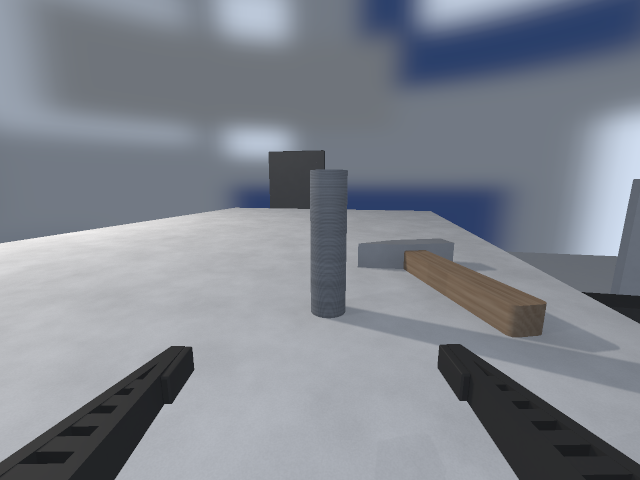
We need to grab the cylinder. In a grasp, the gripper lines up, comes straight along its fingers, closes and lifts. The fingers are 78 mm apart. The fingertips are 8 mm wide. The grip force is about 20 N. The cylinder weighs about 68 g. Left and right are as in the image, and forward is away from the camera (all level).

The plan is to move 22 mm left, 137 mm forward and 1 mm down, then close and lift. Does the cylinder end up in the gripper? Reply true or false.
false

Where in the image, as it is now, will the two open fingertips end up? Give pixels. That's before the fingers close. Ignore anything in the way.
[241, 255] and [340, 255]

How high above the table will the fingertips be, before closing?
49 mm

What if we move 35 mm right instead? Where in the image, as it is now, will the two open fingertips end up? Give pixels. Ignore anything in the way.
[302, 357] and [544, 355]

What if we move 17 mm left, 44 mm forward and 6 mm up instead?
[196, 291] and [364, 290]
